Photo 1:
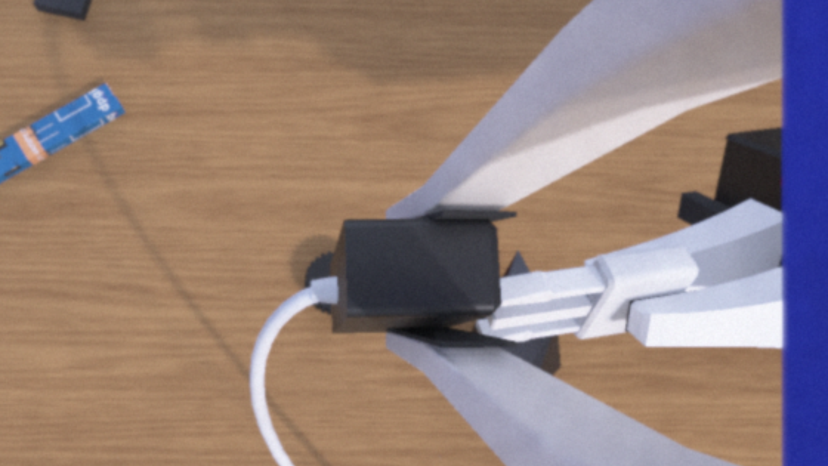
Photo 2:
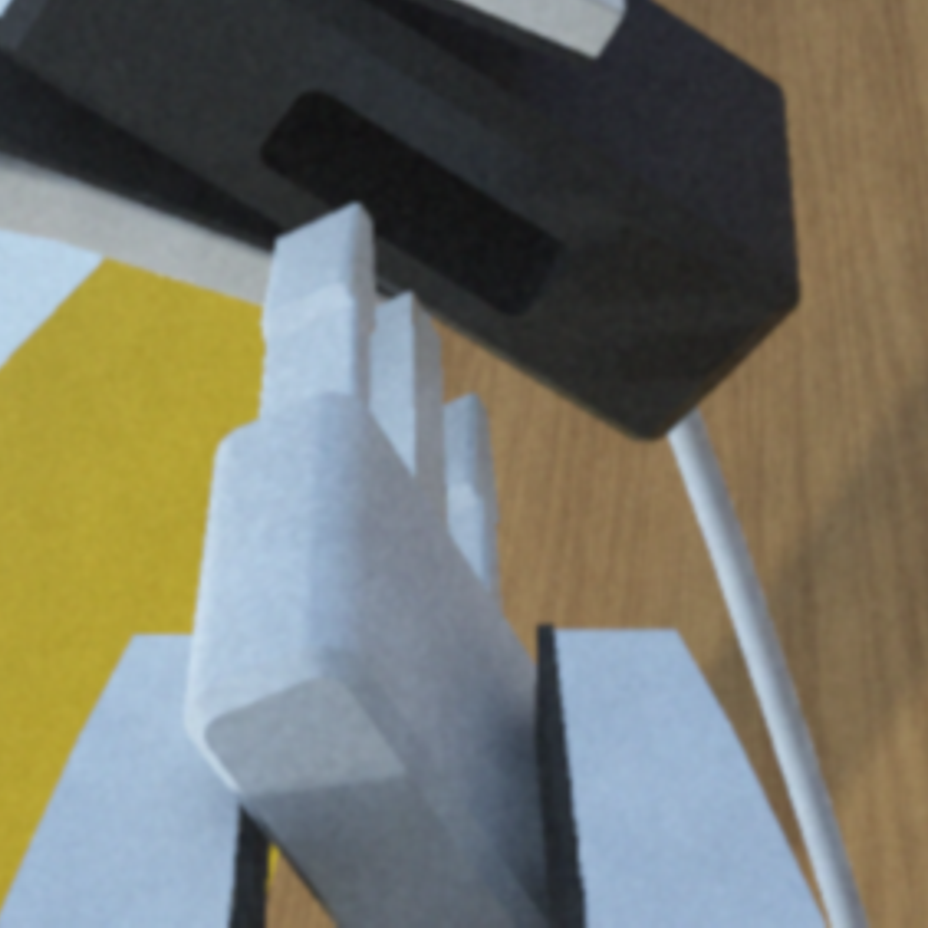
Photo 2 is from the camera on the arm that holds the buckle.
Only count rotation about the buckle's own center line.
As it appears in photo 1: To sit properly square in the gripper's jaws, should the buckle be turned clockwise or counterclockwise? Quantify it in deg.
counterclockwise, 27 degrees
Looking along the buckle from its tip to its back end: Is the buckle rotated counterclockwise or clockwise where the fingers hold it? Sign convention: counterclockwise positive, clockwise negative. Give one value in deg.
-27
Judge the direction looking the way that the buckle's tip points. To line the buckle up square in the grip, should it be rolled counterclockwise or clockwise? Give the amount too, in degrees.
clockwise, 27 degrees
